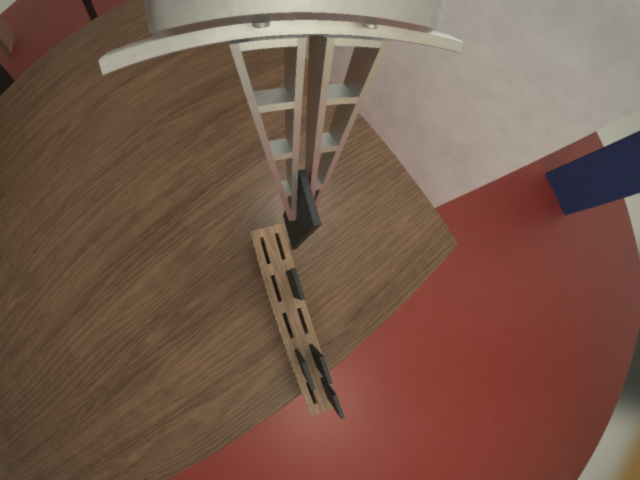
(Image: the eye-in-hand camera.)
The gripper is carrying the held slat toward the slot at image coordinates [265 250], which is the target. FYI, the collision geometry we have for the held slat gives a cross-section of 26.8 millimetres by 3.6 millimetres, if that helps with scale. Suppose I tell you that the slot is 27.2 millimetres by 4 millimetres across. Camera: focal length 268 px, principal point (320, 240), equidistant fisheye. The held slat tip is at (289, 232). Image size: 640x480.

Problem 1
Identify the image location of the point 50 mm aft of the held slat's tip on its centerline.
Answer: (299, 214)
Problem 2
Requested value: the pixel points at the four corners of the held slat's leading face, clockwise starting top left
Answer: (282, 215), (287, 214), (296, 249), (292, 250)
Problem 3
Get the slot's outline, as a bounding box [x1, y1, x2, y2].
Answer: [259, 236, 270, 264]
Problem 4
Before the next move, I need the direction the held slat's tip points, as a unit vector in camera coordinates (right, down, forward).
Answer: [-0.22, 0.16, 0.96]
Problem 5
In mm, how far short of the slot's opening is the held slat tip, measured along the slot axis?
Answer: Can't tell exactly when looking along the axis: probably 65 to 93 mm. A side view would help.
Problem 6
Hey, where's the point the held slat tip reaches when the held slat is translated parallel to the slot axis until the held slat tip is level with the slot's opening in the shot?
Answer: (281, 245)
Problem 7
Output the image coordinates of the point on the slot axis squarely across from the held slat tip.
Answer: (267, 238)
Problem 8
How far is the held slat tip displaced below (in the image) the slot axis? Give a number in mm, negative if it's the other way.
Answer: -5.4
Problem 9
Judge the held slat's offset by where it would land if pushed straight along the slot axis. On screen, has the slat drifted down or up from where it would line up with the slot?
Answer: Up
